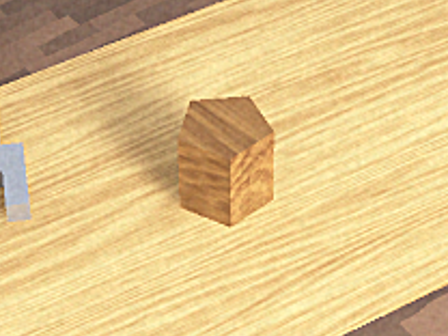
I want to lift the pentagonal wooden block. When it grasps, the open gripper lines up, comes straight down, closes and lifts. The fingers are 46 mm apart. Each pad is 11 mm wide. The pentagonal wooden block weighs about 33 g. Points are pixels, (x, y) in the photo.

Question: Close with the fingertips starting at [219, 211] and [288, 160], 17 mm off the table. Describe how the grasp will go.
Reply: It's held firmly, and lifts cleanly.
